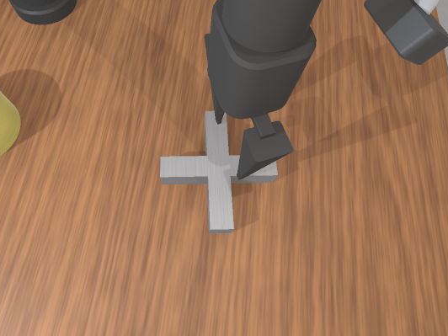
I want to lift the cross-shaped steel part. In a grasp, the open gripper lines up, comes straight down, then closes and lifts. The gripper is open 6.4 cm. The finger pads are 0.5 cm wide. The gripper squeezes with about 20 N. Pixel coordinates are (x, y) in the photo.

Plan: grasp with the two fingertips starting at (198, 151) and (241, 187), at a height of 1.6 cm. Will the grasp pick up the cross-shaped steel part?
Yes.
